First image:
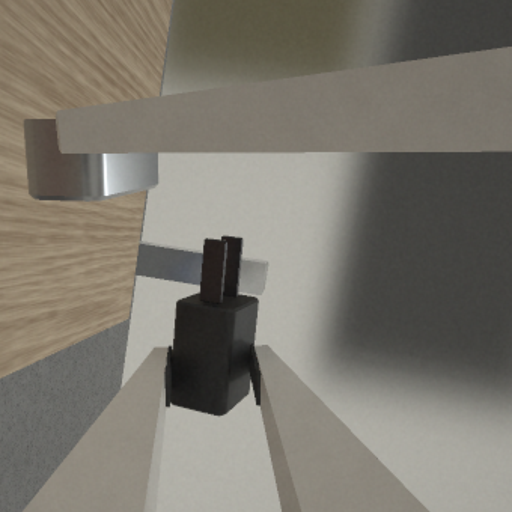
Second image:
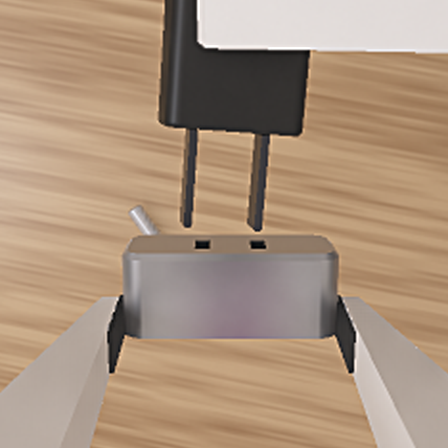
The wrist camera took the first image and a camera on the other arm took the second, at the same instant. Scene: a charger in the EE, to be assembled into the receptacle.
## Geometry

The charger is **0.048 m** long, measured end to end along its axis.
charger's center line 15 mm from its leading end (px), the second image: [226, 144]
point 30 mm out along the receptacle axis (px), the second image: [230, 112]

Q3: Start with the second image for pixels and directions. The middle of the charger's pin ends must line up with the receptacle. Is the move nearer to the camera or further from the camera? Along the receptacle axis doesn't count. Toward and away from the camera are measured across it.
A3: further

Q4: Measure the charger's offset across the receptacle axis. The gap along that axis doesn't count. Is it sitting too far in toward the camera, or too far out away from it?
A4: Too far in toward the camera
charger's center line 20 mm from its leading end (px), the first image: [218, 307]
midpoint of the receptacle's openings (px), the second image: [230, 244]
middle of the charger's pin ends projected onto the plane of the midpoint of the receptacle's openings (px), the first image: [225, 195]

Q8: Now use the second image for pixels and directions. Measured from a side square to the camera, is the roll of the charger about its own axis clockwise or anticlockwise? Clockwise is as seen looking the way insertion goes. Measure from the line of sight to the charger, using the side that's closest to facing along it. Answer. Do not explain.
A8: anticlockwise
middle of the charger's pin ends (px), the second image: [220, 227]

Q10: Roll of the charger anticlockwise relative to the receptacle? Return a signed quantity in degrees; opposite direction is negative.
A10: +9

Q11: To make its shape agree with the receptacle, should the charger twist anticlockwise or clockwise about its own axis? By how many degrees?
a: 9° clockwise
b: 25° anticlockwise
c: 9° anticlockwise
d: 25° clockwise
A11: a
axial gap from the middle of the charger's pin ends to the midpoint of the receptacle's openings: 11.7 mm

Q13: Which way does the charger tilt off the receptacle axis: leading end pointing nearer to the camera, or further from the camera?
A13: nearer

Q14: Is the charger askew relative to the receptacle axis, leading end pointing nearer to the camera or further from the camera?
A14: nearer
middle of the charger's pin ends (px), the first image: [224, 237]

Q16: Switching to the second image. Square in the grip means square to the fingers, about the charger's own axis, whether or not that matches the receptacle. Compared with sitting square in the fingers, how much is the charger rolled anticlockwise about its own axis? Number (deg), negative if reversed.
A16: +24
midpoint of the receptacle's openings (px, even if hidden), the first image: [103, 192]
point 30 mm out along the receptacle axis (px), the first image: [107, 295]
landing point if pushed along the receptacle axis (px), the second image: [219, 288]
